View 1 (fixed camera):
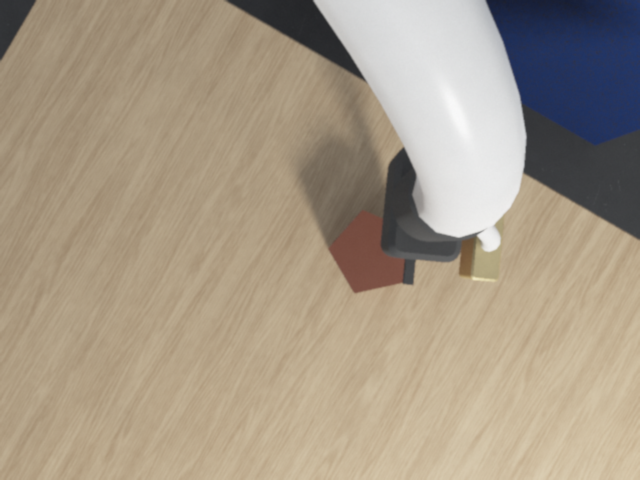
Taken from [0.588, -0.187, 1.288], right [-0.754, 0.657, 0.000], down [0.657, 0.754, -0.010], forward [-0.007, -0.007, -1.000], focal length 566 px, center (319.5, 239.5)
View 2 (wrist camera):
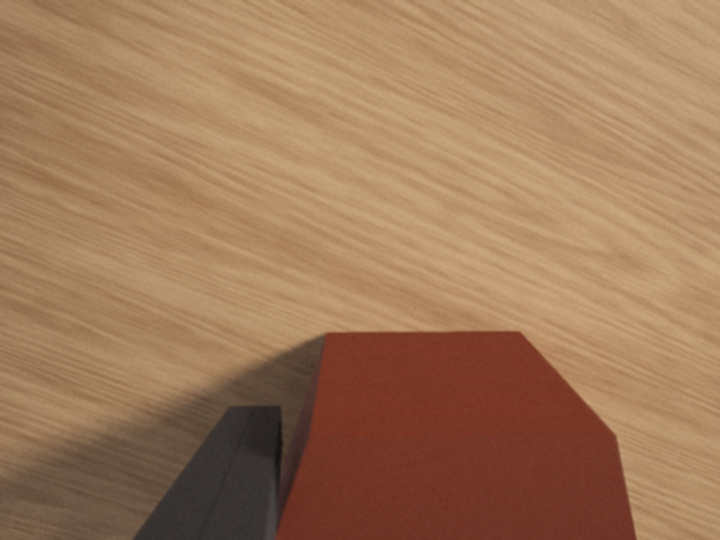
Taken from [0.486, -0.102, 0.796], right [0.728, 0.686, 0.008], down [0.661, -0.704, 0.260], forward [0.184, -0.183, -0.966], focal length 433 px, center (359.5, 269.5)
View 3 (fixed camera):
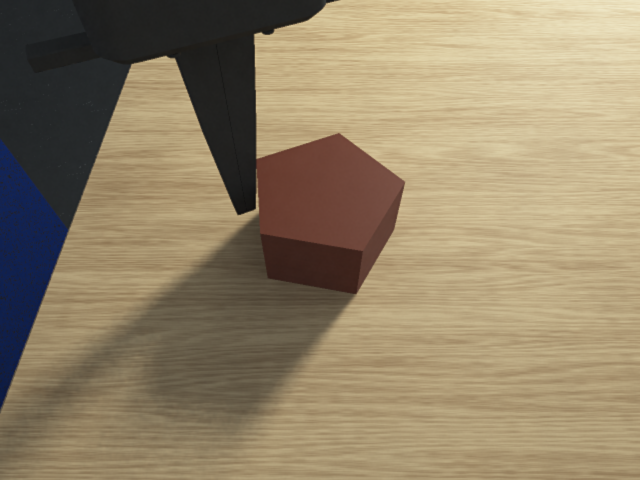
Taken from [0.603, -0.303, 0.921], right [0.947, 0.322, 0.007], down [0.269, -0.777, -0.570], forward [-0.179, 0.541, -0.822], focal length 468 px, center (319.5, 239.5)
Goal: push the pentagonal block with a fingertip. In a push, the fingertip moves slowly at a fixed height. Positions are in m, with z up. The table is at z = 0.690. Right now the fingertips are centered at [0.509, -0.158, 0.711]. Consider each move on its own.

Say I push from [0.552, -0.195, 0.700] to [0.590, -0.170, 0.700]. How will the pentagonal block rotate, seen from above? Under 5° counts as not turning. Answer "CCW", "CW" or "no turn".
CCW

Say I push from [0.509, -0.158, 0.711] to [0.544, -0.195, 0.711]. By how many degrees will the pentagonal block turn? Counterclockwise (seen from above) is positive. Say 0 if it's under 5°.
14

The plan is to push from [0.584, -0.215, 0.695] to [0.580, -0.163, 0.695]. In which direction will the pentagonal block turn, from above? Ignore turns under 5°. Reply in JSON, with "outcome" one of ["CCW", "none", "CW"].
{"outcome": "CCW"}

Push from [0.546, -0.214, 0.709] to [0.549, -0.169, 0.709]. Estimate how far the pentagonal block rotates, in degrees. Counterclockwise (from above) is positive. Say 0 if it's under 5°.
0

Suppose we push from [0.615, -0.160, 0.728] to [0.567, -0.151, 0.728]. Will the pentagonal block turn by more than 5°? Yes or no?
No

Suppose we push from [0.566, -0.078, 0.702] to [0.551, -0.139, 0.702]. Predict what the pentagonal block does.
It slides, and turns counterclockwise by about 10° (seen from above).

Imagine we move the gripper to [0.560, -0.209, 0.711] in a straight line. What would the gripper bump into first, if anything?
The pentagonal block

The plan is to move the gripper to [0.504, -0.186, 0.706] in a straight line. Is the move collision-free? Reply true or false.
true

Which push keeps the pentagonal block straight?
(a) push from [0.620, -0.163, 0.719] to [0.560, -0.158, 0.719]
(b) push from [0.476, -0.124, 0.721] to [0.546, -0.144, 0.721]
(b)

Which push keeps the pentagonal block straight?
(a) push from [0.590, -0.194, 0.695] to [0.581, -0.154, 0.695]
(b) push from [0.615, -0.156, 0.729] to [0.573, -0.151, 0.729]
(b)
